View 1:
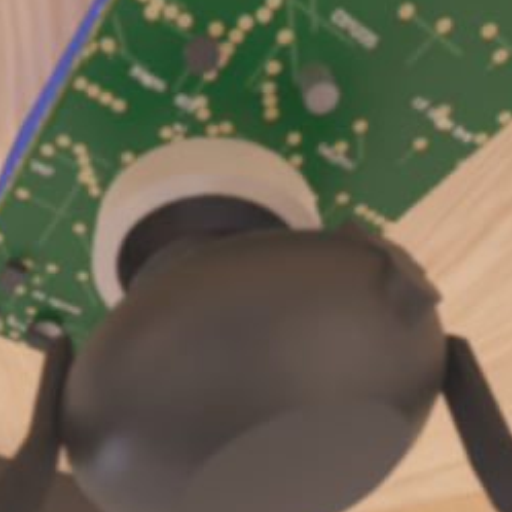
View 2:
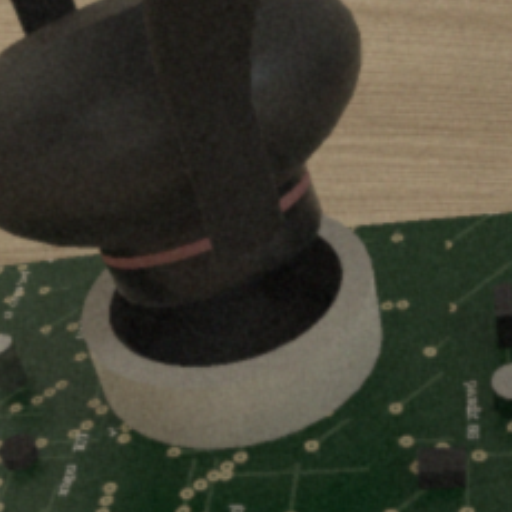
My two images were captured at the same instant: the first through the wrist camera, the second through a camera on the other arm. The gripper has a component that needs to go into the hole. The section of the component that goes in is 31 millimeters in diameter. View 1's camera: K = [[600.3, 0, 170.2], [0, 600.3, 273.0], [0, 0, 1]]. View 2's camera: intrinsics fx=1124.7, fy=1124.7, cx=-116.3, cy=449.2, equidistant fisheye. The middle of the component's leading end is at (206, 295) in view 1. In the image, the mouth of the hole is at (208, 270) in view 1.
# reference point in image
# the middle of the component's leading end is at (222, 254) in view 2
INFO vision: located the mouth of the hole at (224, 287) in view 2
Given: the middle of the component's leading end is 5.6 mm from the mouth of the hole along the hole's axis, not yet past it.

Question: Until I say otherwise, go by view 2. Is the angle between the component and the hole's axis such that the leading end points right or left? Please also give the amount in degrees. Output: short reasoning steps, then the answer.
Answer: Leading end at (222, 254)
30 mm back along its center line: (135, 56)
If it were straight, that would be at (165, 62)
The difference has a component of 27.7 px left
At about 7.69 px/mm, that's 27.7 / 7.69 = 3.6 mm
Its rear end leans asin(3.6 / 30) = 7° that way, so its leading end points right
=> Right, 7°
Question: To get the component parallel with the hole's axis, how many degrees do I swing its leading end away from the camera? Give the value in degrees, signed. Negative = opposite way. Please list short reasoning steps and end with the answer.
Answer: If it were straight, the component would be seen about 57° from end-on
It's seen about 72° from end-on
Its rear end leans 72 - 57 = 15° away from the camera, so its leading end points towards the camera
=> 15
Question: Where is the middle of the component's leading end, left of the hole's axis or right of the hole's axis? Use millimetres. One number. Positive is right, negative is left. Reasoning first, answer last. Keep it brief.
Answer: Leading end at (222, 254), hole at (224, 287)
Gap along the axis ≈ 5.6 mm
Pushed straight in, it lands at (231, 287)
Its miss has a component of 7.0 px right
Scale that way ≈ 6.96 px/mm
Offset = 7.0 / 6.96 = 1.0 mm
=> 1.0
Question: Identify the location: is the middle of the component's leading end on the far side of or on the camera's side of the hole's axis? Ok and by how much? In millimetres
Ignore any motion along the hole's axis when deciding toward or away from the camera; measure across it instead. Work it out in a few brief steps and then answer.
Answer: View 2: leading end at (222, 254), hole at (224, 287)
View 1: leading end at (206, 295), hole at (208, 270)
Let g be the gap along the axis, d the offset away from view 2's camera, and s the offset to the right in view 2
s ≈ 1.0 mm
In view 2 it looks 4.5 mm out along the axis: 0.82 g + 0.57 d = 4.5
In view 1 it looks -0.6 mm across the axis (right is positive): 0.93 d - 0.37 s = -0.6
Solving: g = 5.7 mm, d = -0.2 mm
=> Camera's side, 0.2 mm
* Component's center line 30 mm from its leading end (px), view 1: (273, 434)
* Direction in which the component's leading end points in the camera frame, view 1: [-0.27, -0.62, 0.74]
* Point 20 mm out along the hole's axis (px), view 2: (189, 167)
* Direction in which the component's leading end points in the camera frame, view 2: [0.46, 0.82, 0.34]
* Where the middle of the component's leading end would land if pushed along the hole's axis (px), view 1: (205, 274)
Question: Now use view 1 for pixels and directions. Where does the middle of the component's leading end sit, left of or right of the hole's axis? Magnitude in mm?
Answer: Left, 0.6 mm
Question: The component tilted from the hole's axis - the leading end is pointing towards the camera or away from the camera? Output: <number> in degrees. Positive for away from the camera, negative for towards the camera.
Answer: 1
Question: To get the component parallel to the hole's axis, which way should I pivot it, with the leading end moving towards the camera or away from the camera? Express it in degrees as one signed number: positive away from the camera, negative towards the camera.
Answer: -1
